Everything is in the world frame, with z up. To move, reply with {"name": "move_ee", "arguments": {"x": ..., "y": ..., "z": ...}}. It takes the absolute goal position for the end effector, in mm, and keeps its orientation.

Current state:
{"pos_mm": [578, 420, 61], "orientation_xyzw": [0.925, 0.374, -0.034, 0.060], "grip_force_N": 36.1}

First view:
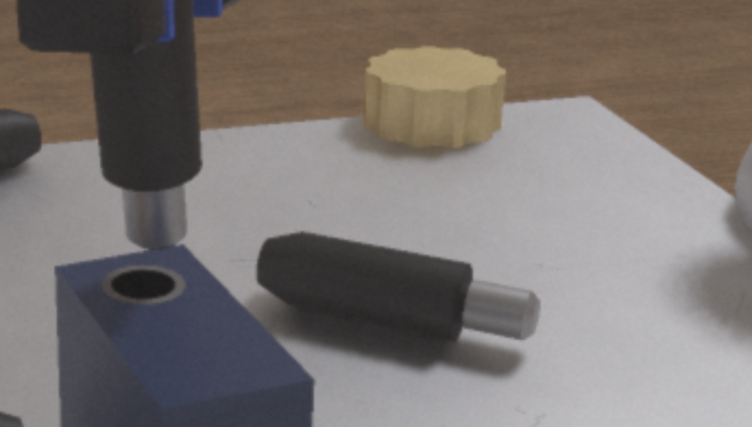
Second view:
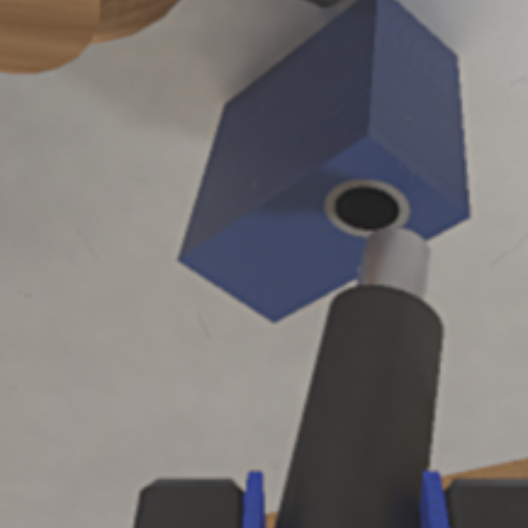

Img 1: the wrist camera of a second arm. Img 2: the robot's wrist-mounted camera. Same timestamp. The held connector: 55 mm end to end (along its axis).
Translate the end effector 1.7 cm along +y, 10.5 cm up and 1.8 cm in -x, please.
{"name": "move_ee", "arguments": {"x": 560, "y": 437, "z": 166}}
